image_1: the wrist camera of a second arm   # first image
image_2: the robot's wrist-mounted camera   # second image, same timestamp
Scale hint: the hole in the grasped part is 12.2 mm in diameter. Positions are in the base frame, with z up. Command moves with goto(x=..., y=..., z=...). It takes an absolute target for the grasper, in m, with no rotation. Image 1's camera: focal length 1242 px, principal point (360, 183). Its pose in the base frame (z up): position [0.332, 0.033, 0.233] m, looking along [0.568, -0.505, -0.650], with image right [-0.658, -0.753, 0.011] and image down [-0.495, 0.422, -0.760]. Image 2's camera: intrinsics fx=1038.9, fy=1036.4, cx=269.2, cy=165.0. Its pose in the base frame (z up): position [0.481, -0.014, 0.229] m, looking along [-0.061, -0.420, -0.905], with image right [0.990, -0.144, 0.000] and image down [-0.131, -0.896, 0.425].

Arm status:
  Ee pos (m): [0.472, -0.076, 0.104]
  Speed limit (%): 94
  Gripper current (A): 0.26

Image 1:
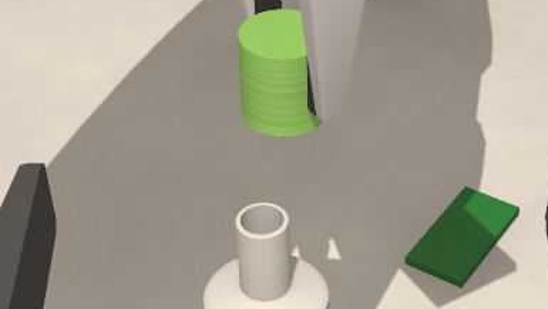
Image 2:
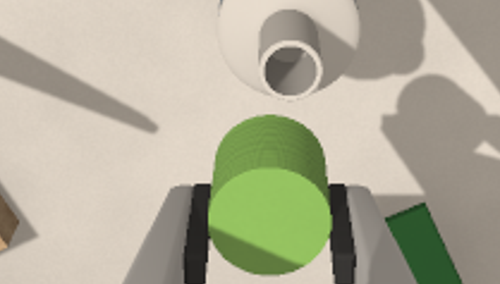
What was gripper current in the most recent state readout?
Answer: 0.26 A

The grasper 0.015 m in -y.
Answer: goto(x=0.472, y=-0.091, z=0.104)

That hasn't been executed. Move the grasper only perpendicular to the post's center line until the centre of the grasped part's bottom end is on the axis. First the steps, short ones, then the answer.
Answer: Now at [0.472, -0.076, 0.104]
Move by [0.004, 0.004, 0.000]
x: 0.472 + 0.004 = 0.476
y: -0.076 + 0.004 = -0.072
z: 0.104 + 0.000 = 0.104
So: goto(x=0.476, y=-0.072, z=0.104)
